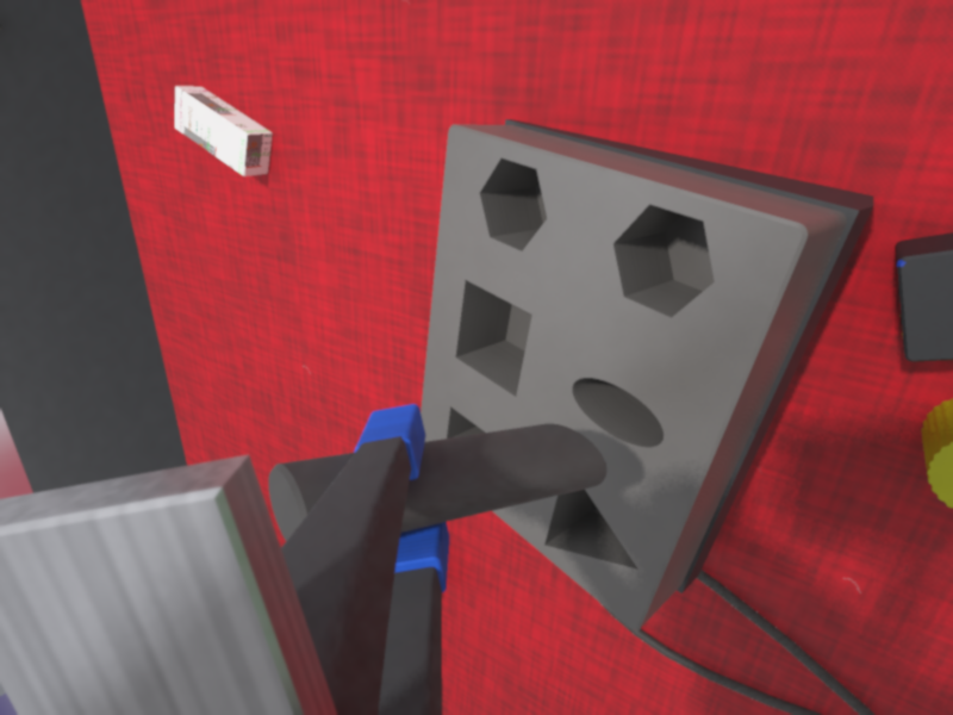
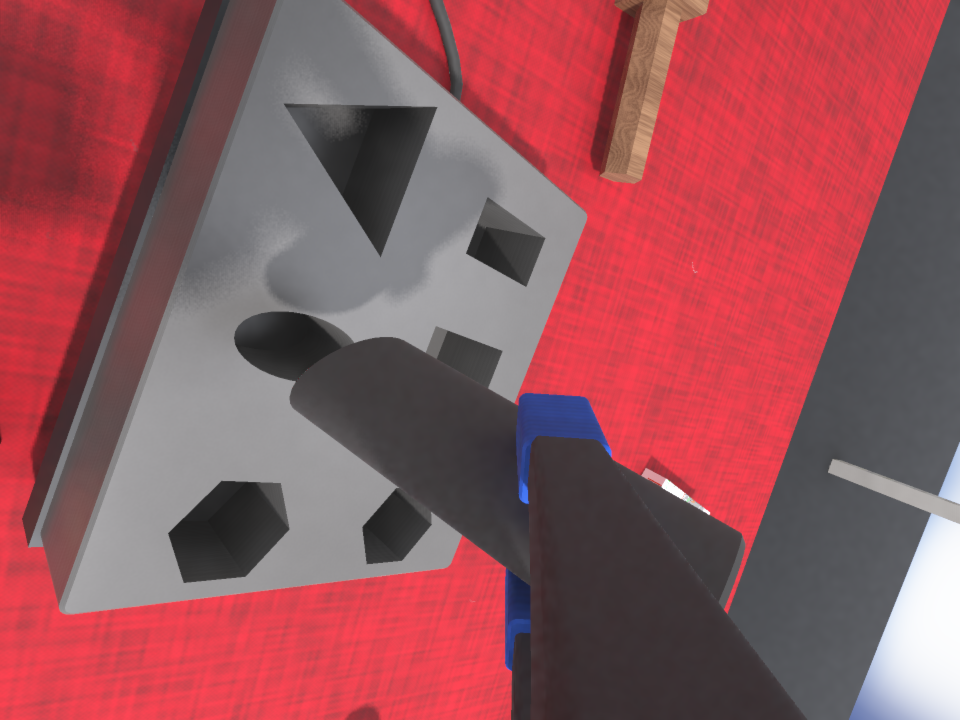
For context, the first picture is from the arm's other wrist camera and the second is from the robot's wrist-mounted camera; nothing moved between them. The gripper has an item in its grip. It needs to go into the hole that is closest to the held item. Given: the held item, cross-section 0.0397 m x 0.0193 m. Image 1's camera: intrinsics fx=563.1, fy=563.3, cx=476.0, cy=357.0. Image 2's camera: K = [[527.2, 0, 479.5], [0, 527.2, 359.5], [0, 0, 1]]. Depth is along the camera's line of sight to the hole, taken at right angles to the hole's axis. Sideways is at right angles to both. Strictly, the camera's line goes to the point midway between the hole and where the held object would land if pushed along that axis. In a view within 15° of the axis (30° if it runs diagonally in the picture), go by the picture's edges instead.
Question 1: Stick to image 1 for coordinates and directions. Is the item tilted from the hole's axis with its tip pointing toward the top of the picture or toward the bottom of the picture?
down
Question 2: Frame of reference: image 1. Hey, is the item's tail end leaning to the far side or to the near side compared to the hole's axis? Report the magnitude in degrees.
far side, 4°
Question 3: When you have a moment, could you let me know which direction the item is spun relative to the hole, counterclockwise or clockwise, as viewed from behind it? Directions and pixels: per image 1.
Counterclockwise
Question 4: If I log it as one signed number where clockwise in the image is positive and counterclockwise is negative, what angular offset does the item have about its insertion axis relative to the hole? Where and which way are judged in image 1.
-22°
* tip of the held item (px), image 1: (566, 454)
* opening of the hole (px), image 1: (615, 411)
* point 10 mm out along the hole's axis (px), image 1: (599, 420)
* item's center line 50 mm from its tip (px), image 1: (432, 479)
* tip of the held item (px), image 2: (354, 372)
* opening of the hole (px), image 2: (302, 348)
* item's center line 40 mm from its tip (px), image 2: (480, 454)
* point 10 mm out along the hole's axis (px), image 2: (318, 358)
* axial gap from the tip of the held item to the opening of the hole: 3.25 cm
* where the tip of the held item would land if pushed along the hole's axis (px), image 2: (295, 337)
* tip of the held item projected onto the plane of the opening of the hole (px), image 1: (620, 421)
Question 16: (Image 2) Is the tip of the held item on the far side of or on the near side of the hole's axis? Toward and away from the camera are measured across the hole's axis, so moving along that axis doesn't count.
near side
